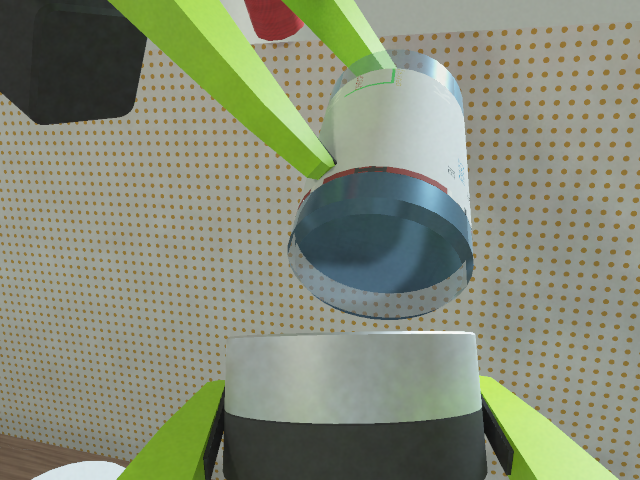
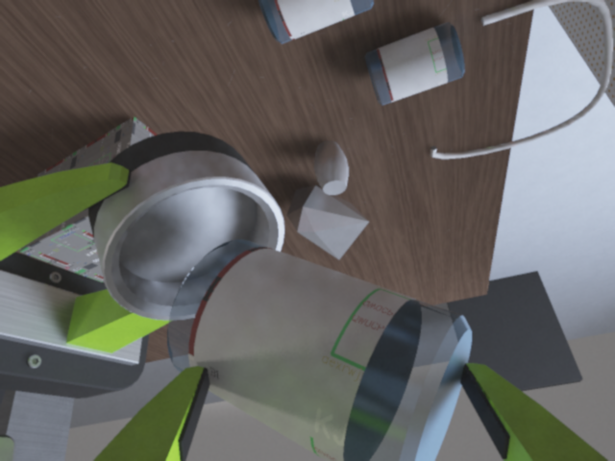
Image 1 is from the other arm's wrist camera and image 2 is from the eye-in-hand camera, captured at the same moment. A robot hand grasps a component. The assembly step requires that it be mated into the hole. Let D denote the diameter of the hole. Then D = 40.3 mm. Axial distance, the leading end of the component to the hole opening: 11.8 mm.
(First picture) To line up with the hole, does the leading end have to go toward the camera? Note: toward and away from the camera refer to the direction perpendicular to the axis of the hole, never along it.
No
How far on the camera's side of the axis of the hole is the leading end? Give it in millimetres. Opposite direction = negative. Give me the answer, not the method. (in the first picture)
4
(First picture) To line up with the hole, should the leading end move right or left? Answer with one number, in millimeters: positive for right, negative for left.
-6
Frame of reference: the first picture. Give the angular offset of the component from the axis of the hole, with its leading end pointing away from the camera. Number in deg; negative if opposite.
-30
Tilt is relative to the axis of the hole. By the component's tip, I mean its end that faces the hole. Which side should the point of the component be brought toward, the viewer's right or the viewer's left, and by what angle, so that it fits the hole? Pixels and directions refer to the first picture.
The viewer's right, 8°
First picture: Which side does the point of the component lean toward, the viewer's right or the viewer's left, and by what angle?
The viewer's left, 8°
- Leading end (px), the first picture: (376, 273)
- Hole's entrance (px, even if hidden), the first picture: (349, 335)
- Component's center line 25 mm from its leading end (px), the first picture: (385, 189)
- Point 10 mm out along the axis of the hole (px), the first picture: (347, 286)
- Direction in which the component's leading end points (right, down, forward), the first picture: [-0.17, 0.73, -0.66]
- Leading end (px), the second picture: (218, 306)
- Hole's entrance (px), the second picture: (202, 256)
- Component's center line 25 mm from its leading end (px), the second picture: (299, 343)
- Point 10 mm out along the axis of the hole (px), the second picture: (214, 282)
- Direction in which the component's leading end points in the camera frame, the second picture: [-0.83, -0.26, 0.49]
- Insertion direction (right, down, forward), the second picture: [-0.46, -0.60, 0.65]
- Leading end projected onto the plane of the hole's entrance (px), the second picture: (204, 275)
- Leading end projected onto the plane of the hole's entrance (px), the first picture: (379, 334)
